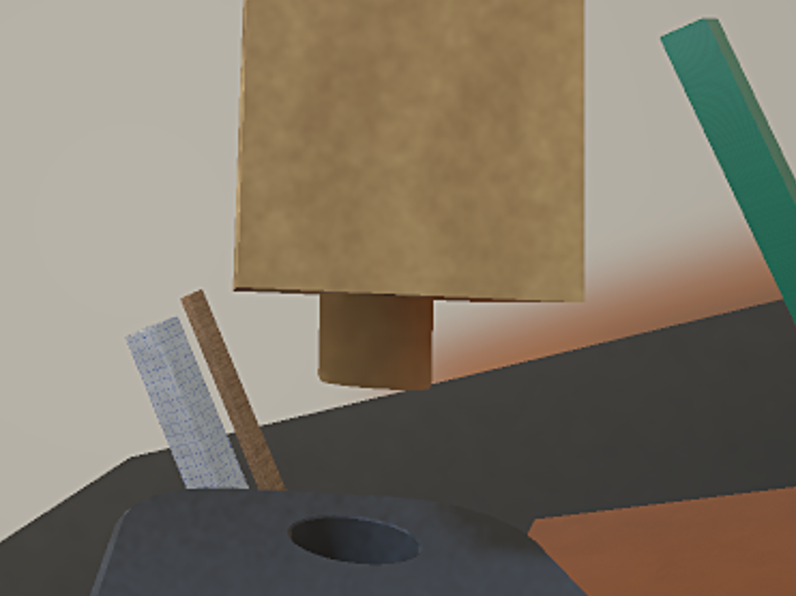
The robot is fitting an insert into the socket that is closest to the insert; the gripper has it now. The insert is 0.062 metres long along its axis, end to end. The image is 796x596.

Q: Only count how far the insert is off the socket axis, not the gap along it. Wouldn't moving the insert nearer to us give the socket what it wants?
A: Yes
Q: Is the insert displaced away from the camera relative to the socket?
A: Yes
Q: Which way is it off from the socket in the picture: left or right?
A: Right
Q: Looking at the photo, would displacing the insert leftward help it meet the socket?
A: Yes
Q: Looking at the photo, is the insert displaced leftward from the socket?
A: No
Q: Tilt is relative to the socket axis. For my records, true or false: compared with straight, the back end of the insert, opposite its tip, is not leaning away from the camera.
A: False
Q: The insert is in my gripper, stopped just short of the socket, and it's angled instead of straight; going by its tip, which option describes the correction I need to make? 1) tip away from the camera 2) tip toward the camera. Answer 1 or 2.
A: 1
